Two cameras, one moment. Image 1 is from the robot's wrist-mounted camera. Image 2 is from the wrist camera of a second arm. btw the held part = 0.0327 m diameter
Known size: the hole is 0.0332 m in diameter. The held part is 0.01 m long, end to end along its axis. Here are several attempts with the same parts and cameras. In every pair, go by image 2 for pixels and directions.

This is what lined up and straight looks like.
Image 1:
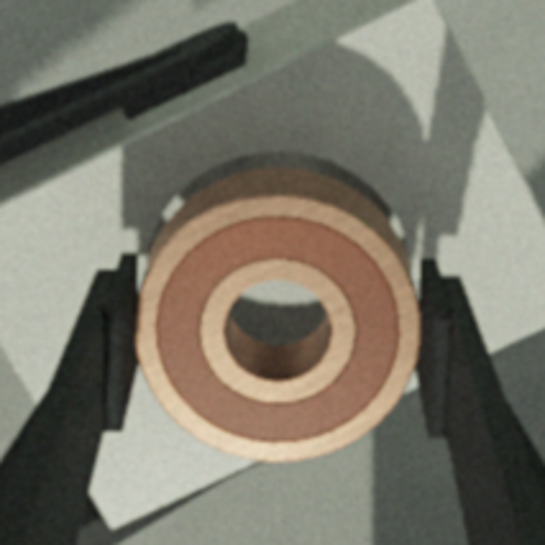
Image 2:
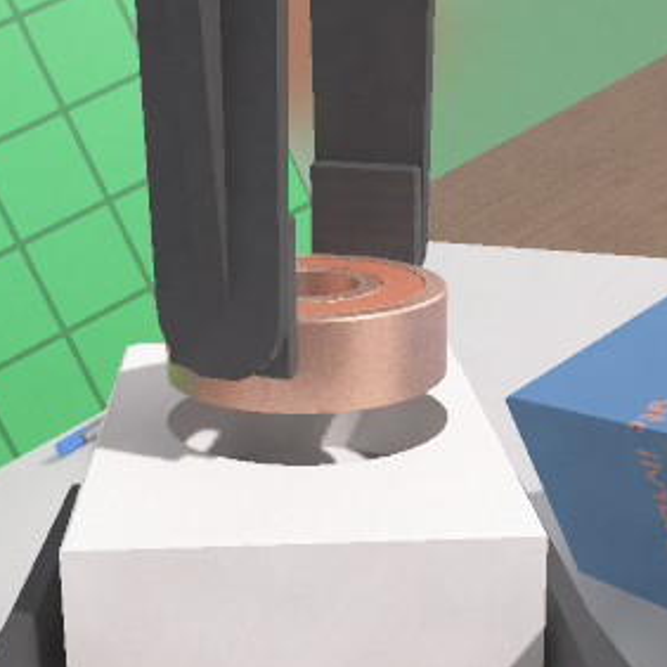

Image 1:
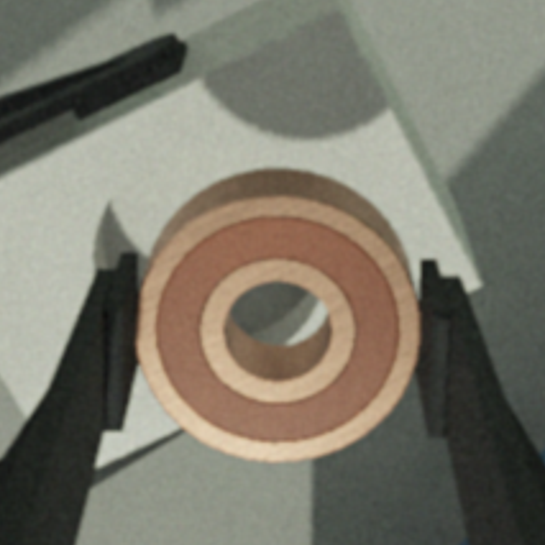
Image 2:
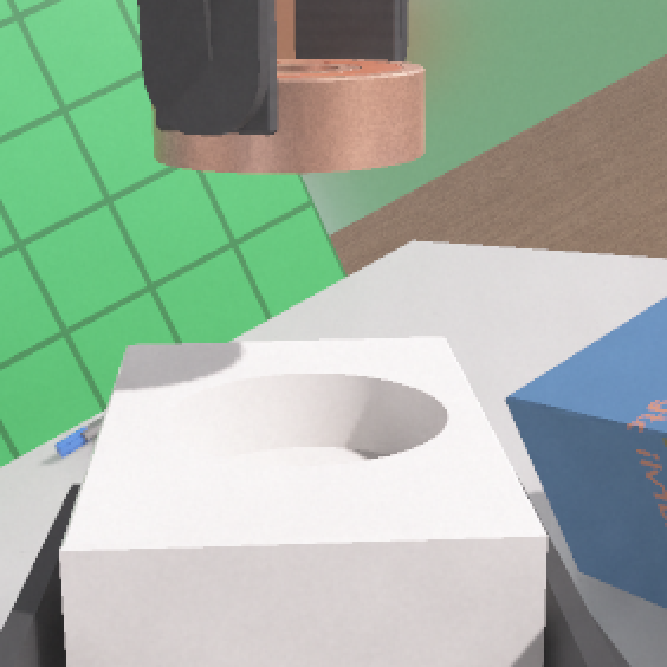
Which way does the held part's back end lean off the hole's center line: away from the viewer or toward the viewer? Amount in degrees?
0°
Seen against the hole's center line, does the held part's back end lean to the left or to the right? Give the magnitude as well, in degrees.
0°
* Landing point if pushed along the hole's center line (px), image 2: x=293, y=384

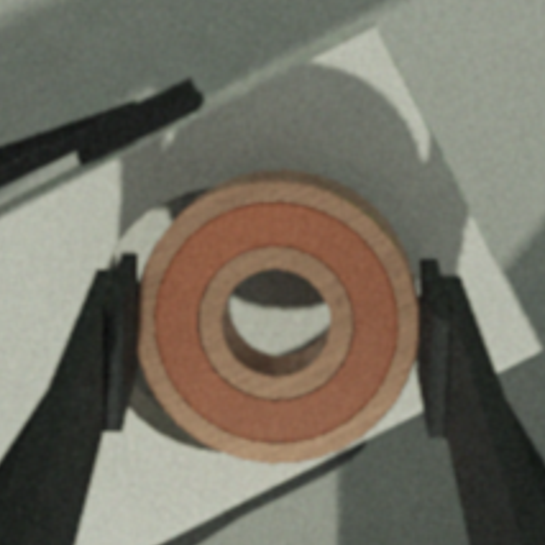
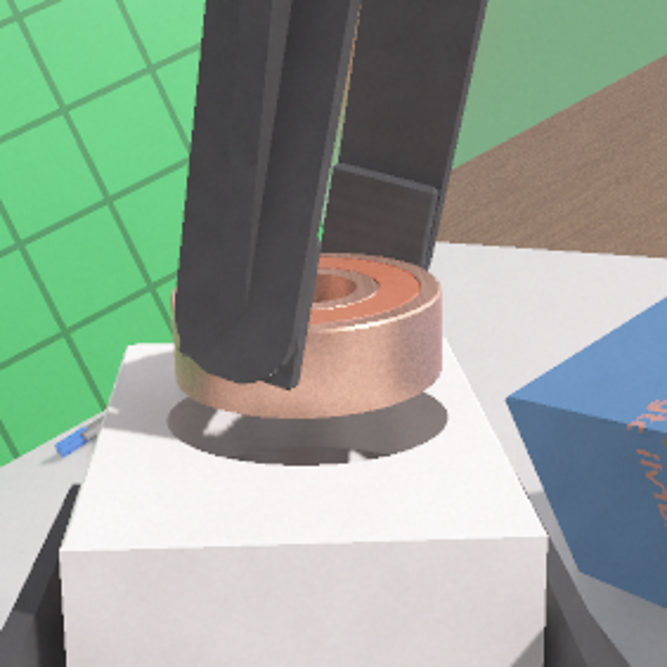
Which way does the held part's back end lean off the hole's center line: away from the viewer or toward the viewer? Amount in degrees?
Toward, 3°
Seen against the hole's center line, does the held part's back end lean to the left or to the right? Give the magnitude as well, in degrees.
Left, 1°
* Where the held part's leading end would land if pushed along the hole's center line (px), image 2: x=309, y=396
